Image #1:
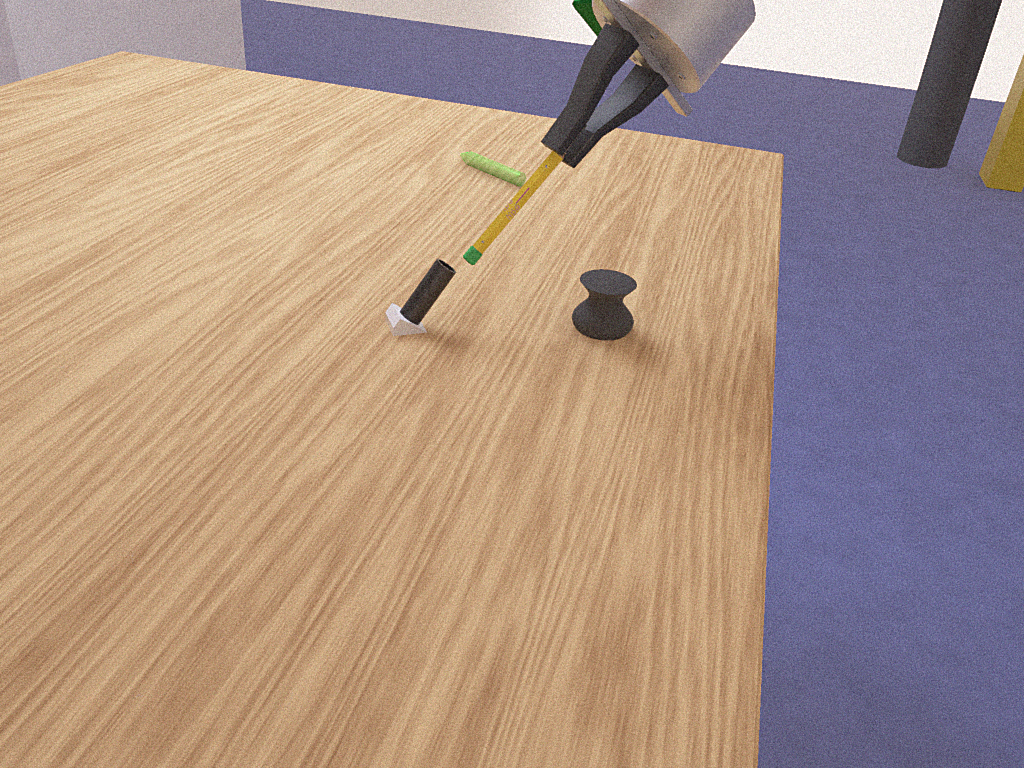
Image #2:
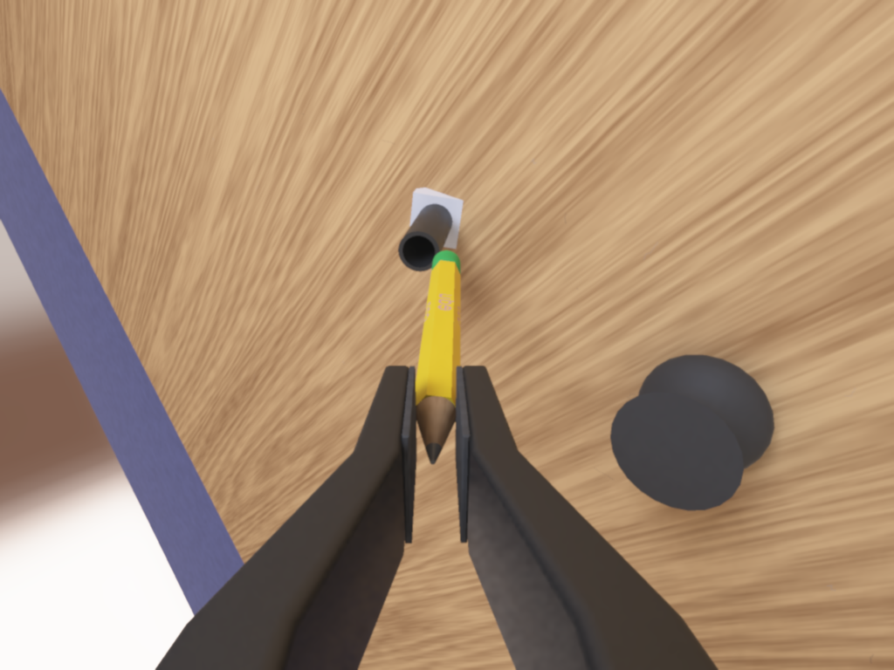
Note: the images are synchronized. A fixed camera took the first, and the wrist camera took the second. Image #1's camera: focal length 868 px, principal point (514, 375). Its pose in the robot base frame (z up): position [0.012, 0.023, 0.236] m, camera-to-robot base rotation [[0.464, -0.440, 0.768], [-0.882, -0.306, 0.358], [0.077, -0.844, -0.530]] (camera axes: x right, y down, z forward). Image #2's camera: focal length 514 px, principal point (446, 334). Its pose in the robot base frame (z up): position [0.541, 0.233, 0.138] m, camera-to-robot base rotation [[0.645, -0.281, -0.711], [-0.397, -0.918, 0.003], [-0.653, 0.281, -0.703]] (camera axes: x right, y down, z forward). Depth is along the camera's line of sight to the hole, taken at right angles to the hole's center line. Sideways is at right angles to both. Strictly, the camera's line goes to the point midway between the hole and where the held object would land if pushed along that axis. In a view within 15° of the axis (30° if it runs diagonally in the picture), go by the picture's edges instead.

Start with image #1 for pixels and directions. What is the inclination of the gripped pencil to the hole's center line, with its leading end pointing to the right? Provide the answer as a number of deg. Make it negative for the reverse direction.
-4
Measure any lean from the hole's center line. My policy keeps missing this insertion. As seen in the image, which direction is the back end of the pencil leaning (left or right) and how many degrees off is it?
Right, 4 degrees
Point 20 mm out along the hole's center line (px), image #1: (465, 238)
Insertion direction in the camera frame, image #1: [-0.59, 0.77, 0.25]
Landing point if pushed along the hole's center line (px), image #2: (449, 254)
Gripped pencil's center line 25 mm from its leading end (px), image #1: (494, 229)
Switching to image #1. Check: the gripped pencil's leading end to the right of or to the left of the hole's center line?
Right
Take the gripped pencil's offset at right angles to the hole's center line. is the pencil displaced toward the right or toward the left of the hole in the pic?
toward the right
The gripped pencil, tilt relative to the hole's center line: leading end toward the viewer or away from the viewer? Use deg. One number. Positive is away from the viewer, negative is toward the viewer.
-3
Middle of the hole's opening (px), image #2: (418, 251)
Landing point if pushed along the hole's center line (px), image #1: (459, 272)
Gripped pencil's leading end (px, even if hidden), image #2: (446, 262)
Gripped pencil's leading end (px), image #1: (467, 261)
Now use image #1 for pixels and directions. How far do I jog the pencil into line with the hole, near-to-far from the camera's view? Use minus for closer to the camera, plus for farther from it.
-5.8 mm
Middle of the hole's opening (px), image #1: (446, 265)
